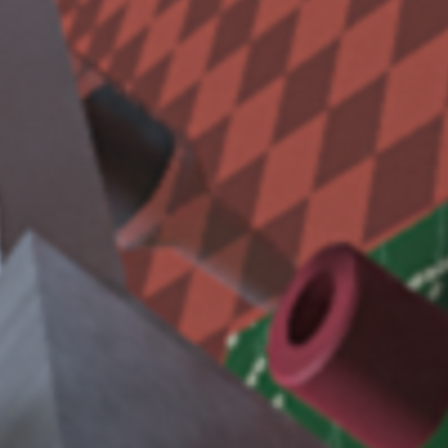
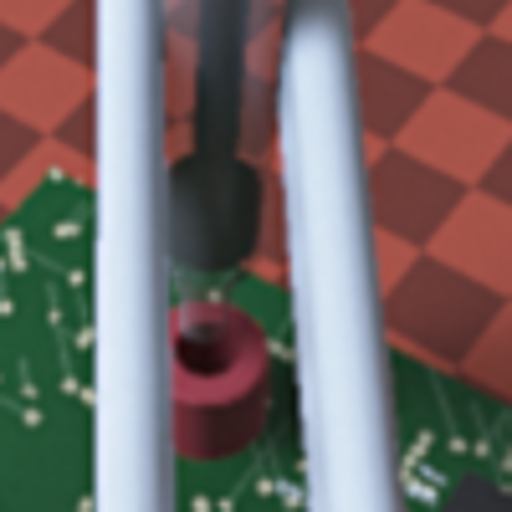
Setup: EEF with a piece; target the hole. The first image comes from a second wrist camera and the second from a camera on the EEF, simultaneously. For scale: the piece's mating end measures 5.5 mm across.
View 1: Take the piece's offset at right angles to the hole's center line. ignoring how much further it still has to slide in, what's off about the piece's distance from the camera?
it's too far
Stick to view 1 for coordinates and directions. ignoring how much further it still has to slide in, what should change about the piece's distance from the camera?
make it closer
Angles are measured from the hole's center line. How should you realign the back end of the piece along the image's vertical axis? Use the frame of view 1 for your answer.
Tilt it down
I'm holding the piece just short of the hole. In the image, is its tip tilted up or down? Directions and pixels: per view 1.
Down
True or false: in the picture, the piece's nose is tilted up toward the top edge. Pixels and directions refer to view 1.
False
